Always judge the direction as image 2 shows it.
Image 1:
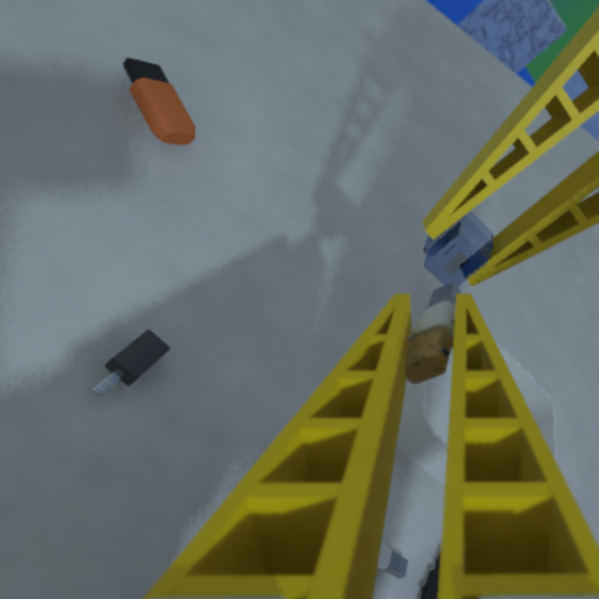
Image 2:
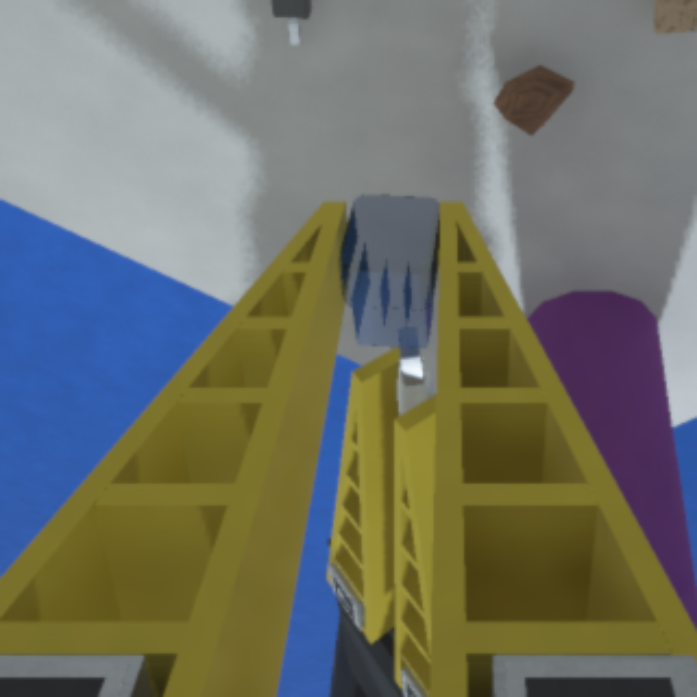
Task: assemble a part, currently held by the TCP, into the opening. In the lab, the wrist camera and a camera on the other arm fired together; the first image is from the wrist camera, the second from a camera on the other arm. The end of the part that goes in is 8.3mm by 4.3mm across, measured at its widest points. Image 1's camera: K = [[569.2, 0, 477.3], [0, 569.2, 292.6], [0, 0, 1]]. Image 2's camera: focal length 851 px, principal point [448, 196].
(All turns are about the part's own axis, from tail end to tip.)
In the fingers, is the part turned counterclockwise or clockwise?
clockwise
